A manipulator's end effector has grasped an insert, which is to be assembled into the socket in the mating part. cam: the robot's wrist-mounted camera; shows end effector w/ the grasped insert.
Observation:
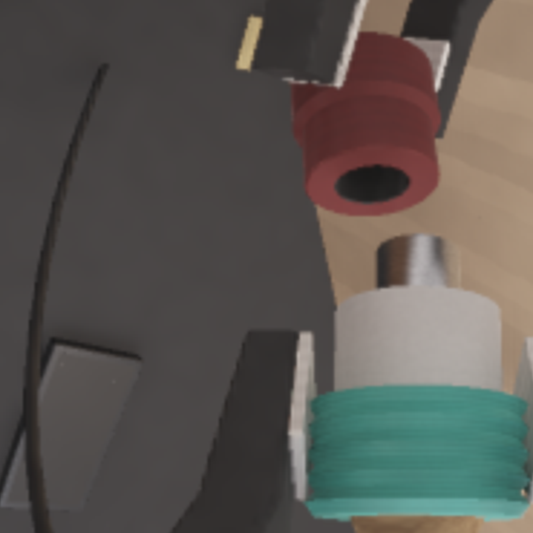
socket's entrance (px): (372, 185)
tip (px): (417, 250)
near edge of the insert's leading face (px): (416, 233)
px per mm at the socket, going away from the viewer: 3.2
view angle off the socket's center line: 59°
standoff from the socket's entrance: 18.9 mm
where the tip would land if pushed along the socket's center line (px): (403, 134)
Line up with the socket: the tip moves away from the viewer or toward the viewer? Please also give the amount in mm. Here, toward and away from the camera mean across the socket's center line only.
away, 13.5 mm
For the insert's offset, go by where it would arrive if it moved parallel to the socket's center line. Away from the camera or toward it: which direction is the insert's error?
Toward the camera.
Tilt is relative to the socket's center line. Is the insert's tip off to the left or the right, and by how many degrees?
The right, 6°
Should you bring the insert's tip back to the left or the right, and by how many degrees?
The left, 6°
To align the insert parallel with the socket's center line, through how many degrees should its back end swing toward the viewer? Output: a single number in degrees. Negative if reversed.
2
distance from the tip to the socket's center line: 14.6 mm
